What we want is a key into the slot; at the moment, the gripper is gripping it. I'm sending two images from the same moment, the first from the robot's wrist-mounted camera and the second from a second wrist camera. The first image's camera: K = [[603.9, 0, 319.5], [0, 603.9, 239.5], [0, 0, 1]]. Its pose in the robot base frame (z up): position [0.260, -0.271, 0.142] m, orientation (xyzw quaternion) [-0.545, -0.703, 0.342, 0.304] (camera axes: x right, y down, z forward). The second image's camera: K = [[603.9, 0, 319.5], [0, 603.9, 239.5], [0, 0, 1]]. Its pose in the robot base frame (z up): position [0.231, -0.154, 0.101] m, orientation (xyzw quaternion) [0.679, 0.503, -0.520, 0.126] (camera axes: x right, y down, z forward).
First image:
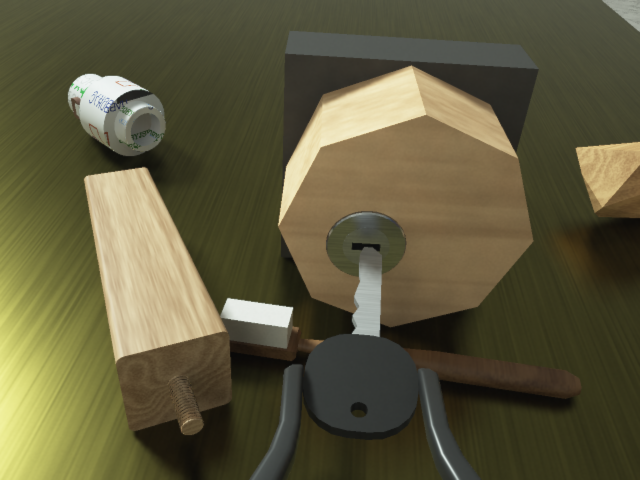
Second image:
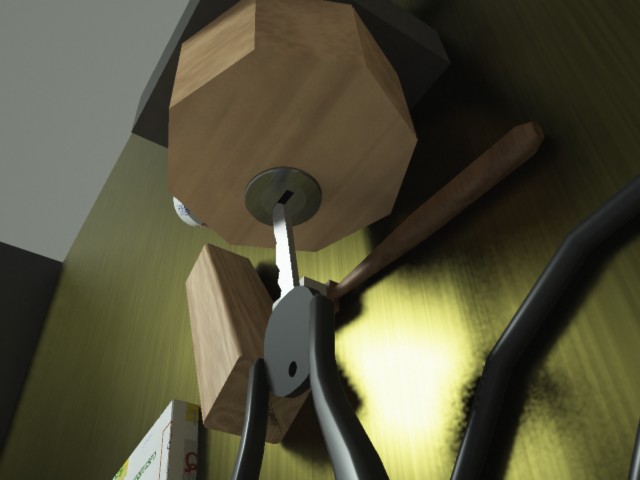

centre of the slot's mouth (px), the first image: (366, 246)
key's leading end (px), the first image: (368, 250)
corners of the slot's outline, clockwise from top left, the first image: (352, 242), (380, 244), (379, 251), (351, 249)
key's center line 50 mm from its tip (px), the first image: (359, 397)
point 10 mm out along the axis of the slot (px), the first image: (367, 267)
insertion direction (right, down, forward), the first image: [0.02, -0.58, 0.81]
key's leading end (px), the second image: (278, 206)
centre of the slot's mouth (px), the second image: (283, 200)
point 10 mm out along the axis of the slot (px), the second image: (284, 222)
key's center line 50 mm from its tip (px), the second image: (296, 354)
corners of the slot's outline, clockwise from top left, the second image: (286, 189), (294, 192), (280, 210), (272, 207)
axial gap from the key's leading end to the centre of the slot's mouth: 4.2 mm
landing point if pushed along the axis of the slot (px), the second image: (278, 197)
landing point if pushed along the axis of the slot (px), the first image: (367, 241)
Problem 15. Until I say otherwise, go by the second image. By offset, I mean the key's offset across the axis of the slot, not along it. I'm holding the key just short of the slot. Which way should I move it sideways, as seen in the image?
Right.
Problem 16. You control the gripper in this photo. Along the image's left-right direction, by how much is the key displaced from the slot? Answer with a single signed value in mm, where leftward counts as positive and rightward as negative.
+1.5 mm
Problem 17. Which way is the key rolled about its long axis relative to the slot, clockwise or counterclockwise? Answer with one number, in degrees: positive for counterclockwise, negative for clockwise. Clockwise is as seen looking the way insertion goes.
1.8
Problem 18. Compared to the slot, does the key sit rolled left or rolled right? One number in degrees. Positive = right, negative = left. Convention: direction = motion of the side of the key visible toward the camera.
-1.8
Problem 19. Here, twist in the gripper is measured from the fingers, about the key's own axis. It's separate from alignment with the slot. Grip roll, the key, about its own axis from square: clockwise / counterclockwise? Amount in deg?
counterclockwise, 0.3°
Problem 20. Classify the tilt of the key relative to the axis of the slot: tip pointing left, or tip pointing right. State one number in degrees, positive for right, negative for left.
-4.0
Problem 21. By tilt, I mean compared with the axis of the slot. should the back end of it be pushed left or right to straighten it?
left
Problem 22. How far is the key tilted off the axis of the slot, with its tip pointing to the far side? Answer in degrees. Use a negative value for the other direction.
-7.4
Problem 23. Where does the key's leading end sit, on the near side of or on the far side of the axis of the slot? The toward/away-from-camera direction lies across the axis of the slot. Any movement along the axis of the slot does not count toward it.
near side
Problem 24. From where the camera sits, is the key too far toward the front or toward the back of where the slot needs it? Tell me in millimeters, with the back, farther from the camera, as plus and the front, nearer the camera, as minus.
-1.3 mm
